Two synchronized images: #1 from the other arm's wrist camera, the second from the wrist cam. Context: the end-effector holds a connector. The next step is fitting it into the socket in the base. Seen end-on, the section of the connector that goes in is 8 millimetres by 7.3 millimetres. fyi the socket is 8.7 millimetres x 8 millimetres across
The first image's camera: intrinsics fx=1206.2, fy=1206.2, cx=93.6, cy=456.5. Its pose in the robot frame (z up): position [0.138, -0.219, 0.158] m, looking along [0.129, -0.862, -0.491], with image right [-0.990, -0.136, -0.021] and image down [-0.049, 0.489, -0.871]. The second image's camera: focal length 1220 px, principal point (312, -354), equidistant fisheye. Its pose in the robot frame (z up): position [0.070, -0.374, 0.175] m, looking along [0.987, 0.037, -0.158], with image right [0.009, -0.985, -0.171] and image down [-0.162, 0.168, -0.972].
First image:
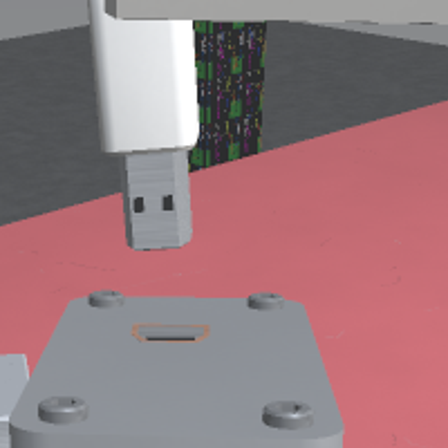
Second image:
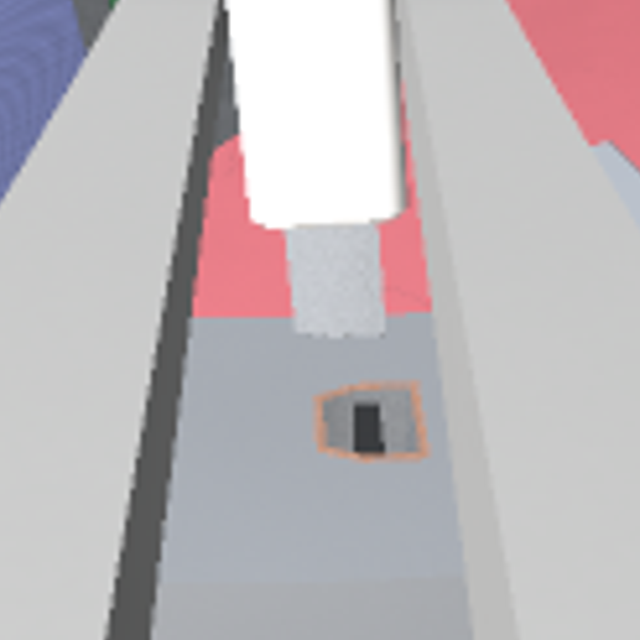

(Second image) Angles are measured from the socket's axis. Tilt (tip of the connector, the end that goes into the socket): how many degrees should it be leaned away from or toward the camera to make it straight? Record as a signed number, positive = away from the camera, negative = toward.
5°
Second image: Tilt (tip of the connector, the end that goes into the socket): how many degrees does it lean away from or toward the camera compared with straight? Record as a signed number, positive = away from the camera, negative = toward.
-5°
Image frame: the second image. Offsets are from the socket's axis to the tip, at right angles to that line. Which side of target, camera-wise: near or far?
Far.
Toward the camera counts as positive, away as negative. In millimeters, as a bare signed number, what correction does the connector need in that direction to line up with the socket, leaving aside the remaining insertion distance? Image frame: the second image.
1.3
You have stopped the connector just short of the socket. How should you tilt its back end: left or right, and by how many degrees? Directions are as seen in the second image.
Right, 5°
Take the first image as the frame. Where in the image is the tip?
(159, 243)
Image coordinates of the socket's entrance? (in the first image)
(170, 333)
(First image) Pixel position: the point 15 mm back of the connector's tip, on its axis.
(149, 120)
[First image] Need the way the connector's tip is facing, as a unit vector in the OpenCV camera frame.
[0.10, 0.91, 0.40]
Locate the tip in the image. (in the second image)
(339, 312)
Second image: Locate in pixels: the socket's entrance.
(369, 421)
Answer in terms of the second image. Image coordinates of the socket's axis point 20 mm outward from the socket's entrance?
(375, 250)
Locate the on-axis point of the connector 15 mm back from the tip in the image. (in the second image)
(326, 161)
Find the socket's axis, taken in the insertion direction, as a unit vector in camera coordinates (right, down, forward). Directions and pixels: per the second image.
[0.00, 0.99, 0.15]
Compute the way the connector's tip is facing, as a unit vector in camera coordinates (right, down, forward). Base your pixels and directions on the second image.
[0.08, 0.99, 0.07]
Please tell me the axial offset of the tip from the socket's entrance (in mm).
12.2
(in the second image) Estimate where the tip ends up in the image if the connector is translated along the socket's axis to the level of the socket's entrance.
(338, 411)
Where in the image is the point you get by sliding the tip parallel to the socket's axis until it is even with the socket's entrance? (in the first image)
(157, 337)
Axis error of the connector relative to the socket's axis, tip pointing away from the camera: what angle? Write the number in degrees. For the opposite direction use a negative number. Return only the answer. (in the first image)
4
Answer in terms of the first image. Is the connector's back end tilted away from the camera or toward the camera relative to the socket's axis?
Toward
